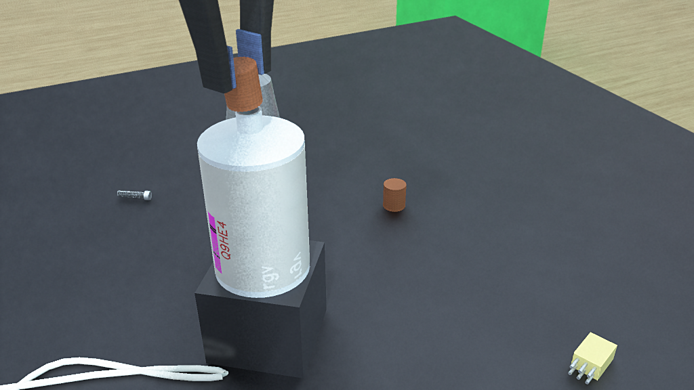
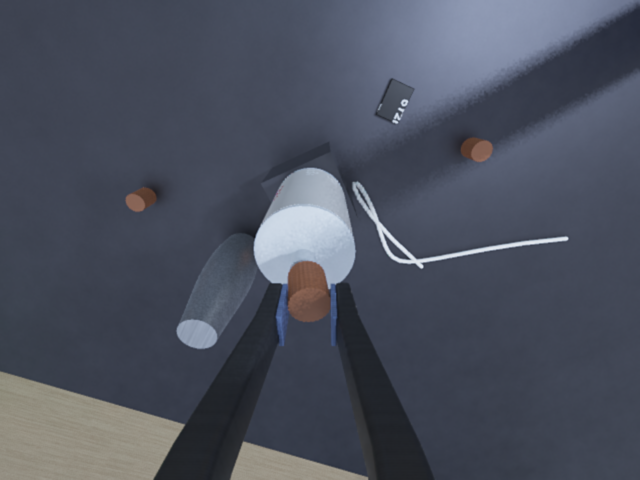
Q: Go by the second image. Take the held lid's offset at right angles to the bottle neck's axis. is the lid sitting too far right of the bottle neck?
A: yes

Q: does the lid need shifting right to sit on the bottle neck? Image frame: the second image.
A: no

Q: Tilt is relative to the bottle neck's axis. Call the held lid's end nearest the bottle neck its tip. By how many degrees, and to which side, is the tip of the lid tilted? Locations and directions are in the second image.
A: 7° to the left
